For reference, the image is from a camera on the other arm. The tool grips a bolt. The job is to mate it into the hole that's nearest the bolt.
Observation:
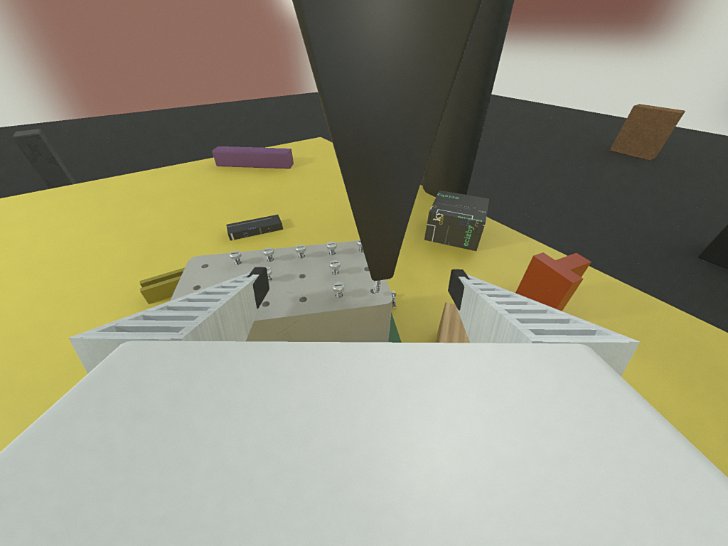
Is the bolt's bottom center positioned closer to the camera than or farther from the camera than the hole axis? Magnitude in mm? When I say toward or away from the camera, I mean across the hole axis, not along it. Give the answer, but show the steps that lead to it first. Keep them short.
Bottom at (376, 291), hole at (373, 291)
Gap along the axis ≈ 2.5 mm
Pushed straight in, it lands at (376, 294)
Its miss has a component of 3.7 px closer to the camera
Scale that way ≈ 1.38 px/mm
Offset = 3.7 / 1.38 = 2.7 mm
So: 2.7 mm closer
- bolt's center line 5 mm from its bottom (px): (377, 284)
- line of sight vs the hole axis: 46 degrees
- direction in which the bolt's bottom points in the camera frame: [-0.07, 0.74, 0.67]
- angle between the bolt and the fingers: 8 degrees
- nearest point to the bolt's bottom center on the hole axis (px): (374, 287)
